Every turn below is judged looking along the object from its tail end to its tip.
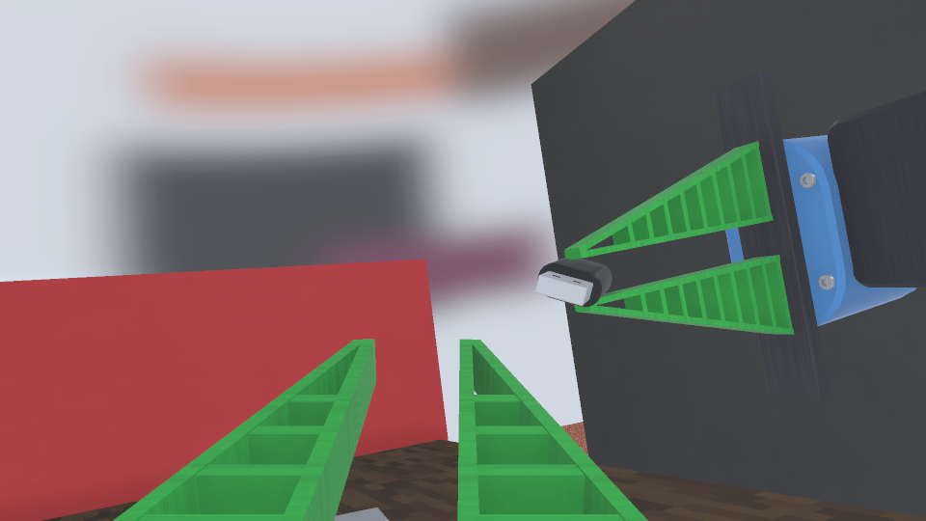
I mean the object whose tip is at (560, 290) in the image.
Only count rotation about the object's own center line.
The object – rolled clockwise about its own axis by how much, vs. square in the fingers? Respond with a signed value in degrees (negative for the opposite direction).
-25
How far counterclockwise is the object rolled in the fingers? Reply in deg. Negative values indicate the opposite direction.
25
